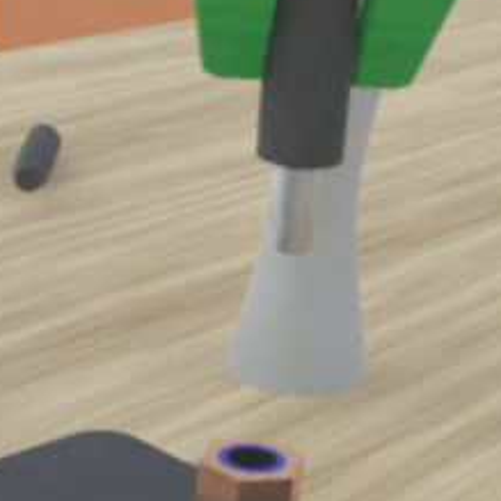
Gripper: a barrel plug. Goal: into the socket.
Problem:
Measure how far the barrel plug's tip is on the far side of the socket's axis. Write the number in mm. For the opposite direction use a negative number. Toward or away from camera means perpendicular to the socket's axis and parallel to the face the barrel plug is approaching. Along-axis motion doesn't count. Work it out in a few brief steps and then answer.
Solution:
Leading end at (291, 248), socket at (252, 458)
Gap along the axis ≈ 25.1 mm
Pushed straight in, it lands at (270, 447)
Its miss has a component of 13.0 px farther from the camera
Scale that way ≈ 3.49 px/mm
Offset = 13.0 / 3.49 = 3.7 mm
Answer: +3.7
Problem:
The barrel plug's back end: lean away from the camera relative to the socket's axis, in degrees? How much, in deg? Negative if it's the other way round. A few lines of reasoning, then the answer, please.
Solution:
If it were straight, the barrel plug would be seen about 72° from end-on
It's seen about 70° from end-on
Its back end leans 72 - 70 = 2° closer to the camera, so its leading end points farther from the camera
Answer: -2
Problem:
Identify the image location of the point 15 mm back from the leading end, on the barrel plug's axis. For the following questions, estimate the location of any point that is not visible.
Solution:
(302, 120)
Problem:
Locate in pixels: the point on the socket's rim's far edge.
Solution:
(253, 447)
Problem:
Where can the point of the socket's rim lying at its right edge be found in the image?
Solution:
(277, 461)
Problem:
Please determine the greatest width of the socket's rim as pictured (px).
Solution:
52
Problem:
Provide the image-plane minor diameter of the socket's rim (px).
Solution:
22
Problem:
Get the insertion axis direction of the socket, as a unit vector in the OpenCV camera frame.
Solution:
[-0.09, 0.89, 0.44]
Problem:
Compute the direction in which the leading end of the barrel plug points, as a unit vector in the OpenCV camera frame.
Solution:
[-0.08, 0.87, 0.48]
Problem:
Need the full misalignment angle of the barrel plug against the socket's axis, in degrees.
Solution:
2
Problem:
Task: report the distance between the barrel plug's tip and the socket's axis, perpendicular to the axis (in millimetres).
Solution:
4.3
